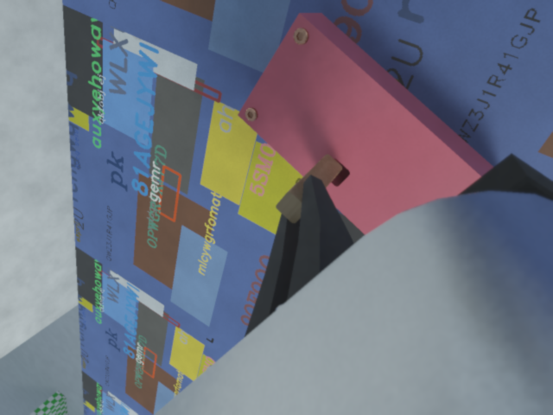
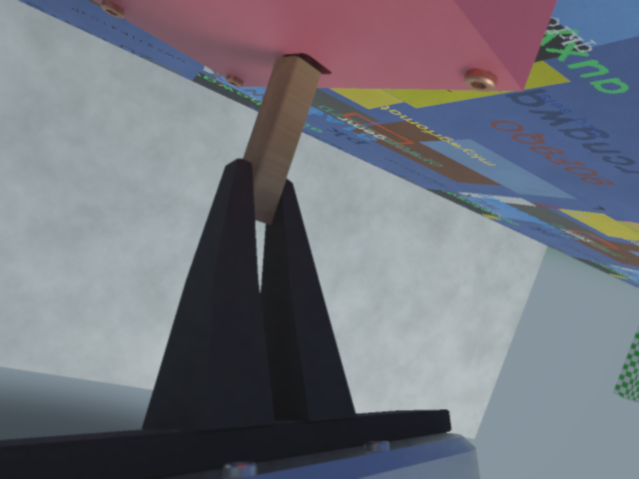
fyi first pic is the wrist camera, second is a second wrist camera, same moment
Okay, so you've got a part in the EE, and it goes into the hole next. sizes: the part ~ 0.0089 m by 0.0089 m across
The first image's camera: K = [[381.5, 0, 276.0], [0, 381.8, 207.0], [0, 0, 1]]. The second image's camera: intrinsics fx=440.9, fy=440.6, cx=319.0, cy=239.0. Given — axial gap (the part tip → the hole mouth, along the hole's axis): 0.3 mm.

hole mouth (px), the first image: [335, 172]
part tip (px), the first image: [328, 167]
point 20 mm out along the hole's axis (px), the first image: [317, 190]
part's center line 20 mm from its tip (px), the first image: [311, 186]
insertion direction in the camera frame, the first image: [0.46, -0.40, 0.79]
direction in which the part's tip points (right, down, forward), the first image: [0.43, -0.43, 0.79]
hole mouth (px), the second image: [307, 64]
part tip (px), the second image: [298, 66]
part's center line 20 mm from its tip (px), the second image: [272, 144]
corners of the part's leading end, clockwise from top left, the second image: [273, 58], [297, 55], [323, 74], [300, 76]
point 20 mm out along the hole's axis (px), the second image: [278, 144]
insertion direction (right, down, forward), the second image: [0.34, -0.94, -0.02]
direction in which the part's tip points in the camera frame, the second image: [0.32, -0.95, 0.00]
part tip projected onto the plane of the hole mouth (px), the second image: [299, 65]
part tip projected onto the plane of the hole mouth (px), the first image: [329, 167]
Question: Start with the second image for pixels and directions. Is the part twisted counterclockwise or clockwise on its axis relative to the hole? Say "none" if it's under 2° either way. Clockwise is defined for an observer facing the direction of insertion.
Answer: none
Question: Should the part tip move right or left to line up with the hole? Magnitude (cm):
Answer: right, 0.18 cm
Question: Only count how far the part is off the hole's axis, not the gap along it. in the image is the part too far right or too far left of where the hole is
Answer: too far left
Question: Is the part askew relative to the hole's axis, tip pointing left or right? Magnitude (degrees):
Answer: left, 1°
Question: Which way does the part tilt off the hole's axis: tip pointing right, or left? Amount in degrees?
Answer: left, 1°
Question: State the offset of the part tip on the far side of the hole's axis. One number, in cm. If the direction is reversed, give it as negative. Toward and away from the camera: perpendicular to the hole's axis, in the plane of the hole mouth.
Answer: 0.30
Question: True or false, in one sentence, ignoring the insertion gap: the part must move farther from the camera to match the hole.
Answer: False, it must not move farther from the camera.
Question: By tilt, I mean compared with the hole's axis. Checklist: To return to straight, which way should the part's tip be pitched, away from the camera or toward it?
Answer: The tip should be pitched 2° toward the camera.
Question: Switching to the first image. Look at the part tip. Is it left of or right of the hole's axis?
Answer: left
